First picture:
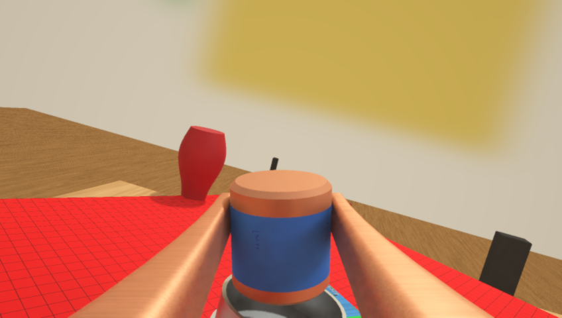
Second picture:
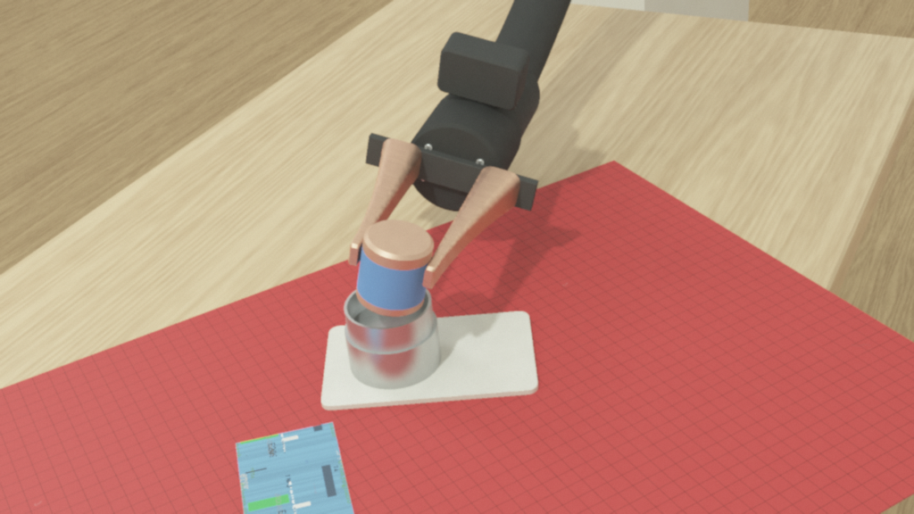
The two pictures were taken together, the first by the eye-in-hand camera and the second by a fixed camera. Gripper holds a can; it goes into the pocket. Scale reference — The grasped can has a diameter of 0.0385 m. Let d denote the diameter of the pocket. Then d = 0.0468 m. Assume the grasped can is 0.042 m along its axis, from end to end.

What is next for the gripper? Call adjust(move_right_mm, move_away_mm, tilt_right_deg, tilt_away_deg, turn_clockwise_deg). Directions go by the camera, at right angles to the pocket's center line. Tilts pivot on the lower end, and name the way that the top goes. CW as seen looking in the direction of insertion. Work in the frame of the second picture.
adjust(-1.6, 3.6, -14, 4, 0)
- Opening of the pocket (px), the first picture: (284, 299)
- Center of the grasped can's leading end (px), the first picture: (280, 281)
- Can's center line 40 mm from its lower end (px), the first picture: (280, 183)
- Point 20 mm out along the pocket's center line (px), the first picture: (297, 252)
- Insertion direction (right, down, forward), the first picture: [-0.24, 0.96, 0.14]
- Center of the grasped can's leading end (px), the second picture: (389, 297)
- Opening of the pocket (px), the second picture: (387, 303)
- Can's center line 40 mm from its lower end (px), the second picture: (399, 239)
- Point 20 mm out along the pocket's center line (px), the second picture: (383, 273)
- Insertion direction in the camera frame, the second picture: [0.08, 0.84, 0.54]
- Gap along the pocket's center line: 6 mm
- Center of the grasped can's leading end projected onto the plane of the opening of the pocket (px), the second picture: (390, 306)
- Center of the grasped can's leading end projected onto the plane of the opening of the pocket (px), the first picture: (277, 294)
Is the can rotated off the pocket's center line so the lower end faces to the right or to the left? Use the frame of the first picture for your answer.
Right
